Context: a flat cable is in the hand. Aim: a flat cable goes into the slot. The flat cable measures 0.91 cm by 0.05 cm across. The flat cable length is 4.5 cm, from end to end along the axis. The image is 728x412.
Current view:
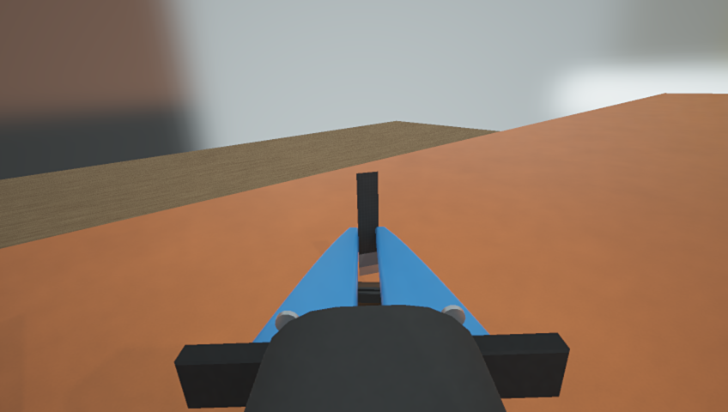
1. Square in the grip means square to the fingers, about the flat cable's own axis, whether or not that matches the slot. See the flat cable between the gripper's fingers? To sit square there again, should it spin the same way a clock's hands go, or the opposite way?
It should spin the same way as a clock's hands, by 19°.

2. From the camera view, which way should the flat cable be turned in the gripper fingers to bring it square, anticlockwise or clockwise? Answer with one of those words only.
clockwise

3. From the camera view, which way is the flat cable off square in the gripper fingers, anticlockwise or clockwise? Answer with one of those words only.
anticlockwise

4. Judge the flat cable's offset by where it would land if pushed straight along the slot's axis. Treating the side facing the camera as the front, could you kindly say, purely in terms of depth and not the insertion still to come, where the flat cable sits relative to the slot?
Behind it

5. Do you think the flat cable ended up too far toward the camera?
No

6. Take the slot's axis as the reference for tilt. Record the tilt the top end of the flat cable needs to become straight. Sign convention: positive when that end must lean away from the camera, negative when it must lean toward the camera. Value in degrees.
-4°

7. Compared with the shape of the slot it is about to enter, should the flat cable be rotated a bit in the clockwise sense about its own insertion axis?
Yes

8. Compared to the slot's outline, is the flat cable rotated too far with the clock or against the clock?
against

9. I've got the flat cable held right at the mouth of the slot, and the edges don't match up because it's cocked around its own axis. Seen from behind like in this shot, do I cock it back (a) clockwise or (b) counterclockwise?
a
